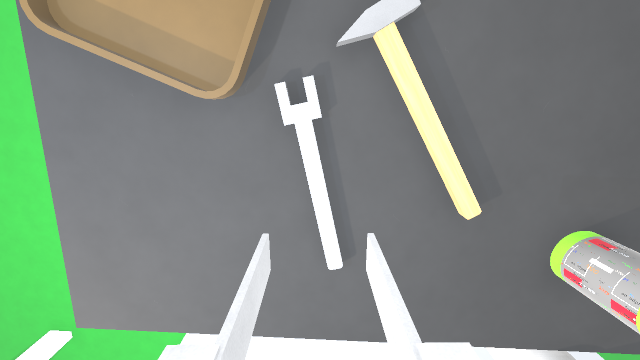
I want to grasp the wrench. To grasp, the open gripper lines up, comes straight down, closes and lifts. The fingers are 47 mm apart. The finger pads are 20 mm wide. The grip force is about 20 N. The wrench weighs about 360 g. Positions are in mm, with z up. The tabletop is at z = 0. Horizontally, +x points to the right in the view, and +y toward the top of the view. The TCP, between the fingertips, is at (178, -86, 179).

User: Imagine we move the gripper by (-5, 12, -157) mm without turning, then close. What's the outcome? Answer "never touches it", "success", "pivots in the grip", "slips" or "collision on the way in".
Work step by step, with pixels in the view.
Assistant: Open fingertips: (290, 163) and (336, 163)
Their height above the table: 22 mm
Way in: clear.
Between the pads: nothing. They close 11 mm short of it.
Answer: never touches it
